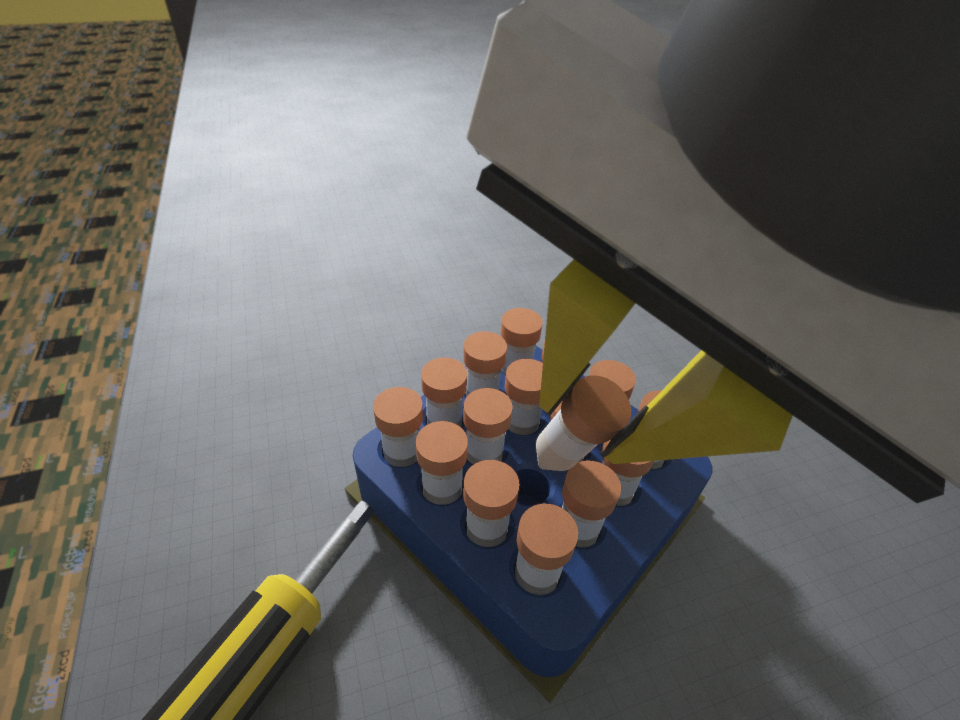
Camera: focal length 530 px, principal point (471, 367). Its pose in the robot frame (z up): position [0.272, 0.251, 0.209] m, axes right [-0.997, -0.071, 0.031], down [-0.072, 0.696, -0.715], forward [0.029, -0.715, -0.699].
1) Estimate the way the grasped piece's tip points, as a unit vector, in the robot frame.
[0.23, -0.21, -0.95]
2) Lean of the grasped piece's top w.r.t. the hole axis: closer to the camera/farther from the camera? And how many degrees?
Closer, 10°
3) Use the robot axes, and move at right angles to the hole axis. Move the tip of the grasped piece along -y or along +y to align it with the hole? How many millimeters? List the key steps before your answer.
Move right ≈ -3.5 mm, along [-0.98, 0.18, 0.00]
Move farther from the camera ≈ 3.8 mm, along [-0.18, -0.98, 0.00]
y: -3.5 × 0.18 + 3.8 × -0.98 = -4.4 mm
Answer: -y, 4.4 mm
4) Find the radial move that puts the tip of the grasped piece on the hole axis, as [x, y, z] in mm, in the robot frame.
[2.8, -4.4, 0.0]
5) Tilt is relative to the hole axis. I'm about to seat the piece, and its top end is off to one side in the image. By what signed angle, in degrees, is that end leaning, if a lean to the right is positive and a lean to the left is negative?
15°
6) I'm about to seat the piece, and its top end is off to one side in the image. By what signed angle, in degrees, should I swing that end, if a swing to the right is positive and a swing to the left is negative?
-15°
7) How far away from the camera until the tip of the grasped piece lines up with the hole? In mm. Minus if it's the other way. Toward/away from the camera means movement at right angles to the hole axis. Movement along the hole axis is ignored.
3.8
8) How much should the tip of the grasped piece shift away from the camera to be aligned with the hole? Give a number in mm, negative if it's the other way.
3.8
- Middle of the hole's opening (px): (529, 484)
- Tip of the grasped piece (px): (543, 464)
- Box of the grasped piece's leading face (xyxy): [538, 459, 548, 469]
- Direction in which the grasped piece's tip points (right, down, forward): [-0.24, 0.52, 0.82]
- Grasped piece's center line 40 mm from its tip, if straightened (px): (559, 388)
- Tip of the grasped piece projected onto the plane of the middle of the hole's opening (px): (536, 494)
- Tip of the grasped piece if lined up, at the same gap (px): (535, 454)
